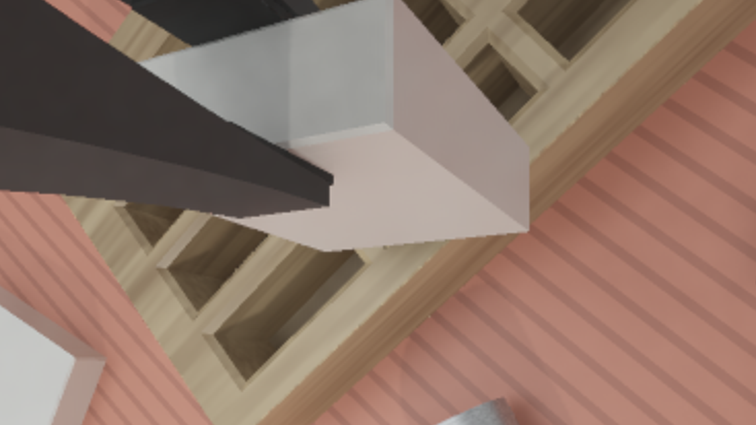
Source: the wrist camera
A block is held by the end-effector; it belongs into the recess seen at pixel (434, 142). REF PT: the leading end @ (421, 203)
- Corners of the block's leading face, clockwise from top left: (329, 182), (526, 152), (526, 228), (329, 248)
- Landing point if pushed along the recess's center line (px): (448, 219)
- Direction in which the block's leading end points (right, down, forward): [0.51, 0.00, 0.86]
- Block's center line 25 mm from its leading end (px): (374, 177)
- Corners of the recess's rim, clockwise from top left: (486, 38), (536, 88), (386, 238), (344, 189)
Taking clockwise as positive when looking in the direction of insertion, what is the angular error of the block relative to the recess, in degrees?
39.7°
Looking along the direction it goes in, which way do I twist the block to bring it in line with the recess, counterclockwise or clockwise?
Twist it 39.7° counterclockwise.
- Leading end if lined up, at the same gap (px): (406, 119)
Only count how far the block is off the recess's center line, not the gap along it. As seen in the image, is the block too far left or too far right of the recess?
Too far right
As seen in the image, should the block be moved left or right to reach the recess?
Left
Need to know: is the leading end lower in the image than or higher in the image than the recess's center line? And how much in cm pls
1.87 cm lower
